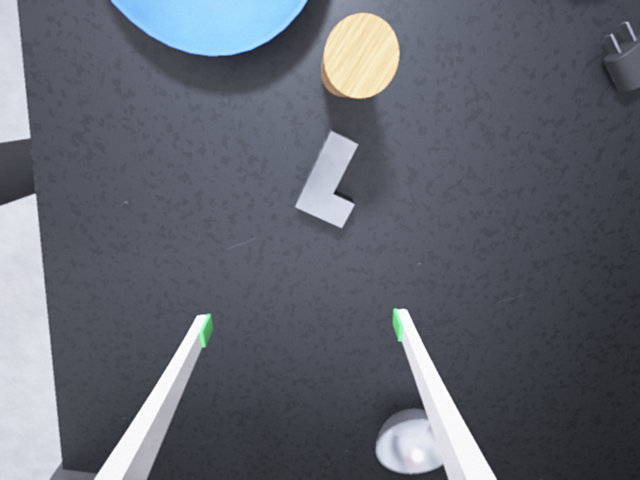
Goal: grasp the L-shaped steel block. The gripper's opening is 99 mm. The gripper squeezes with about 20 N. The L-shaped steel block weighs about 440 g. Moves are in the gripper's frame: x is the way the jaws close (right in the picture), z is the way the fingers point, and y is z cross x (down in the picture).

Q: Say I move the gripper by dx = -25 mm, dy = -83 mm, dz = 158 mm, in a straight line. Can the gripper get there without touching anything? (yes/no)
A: no
